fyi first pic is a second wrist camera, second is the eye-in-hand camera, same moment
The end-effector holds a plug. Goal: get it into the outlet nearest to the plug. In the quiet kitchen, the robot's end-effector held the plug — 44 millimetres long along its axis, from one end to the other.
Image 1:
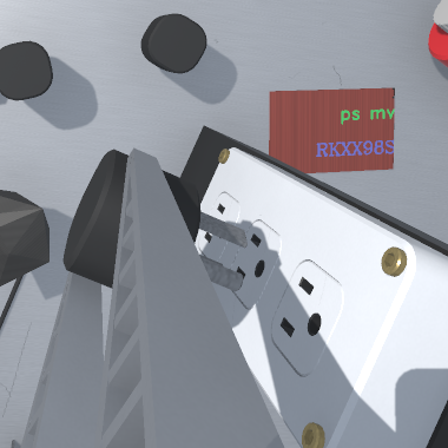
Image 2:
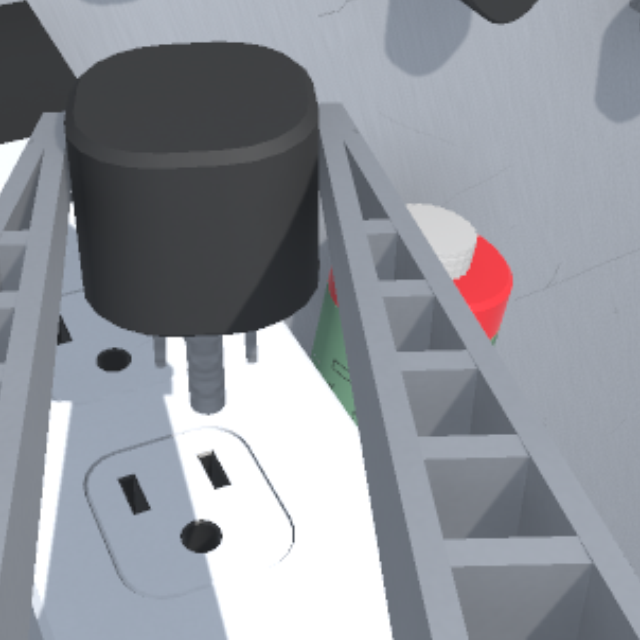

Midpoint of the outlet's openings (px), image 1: [304, 314]
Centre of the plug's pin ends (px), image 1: [236, 268]
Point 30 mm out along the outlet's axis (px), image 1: [208, 275]
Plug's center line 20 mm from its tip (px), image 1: [169, 240]
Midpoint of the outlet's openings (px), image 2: [186, 506]
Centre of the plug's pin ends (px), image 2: [206, 376]
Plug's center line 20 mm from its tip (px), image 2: [199, 257]
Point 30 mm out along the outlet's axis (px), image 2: [179, 350]
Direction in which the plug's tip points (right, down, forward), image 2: [0.06, 0.87, 0.49]
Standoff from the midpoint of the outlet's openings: 22.8 mm
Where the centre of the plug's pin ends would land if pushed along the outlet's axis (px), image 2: [210, 492]
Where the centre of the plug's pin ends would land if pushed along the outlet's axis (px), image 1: [309, 298]
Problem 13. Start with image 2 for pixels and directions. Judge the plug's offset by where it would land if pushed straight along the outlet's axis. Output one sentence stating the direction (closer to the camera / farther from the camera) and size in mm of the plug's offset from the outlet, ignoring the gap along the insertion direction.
The plug is 2.5 mm farther from the camera.
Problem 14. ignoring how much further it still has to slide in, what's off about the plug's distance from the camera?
it's too far
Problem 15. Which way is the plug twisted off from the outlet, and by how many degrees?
Clockwise, 20°
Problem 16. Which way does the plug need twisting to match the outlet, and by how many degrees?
Counterclockwise, 20°
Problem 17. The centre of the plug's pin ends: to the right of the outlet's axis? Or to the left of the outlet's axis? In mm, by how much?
Right, 3.6 mm
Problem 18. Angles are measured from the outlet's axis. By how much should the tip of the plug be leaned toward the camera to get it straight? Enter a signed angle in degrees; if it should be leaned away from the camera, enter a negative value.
-2°
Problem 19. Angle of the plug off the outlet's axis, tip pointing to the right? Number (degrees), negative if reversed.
1
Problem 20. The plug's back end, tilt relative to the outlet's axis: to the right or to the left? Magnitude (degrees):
Left, 1°
